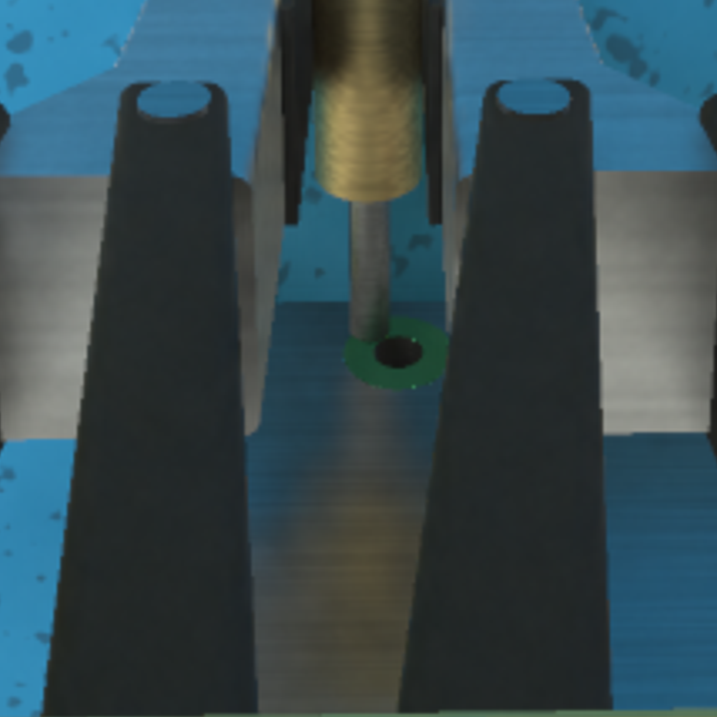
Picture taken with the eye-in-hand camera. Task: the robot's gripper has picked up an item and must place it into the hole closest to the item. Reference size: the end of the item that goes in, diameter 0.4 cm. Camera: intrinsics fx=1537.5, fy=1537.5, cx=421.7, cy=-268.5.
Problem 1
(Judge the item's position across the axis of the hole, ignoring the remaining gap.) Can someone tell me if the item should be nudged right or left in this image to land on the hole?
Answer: It should be nudged right.

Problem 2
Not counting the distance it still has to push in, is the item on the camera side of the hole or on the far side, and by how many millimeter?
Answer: On the far side, 3 mm.
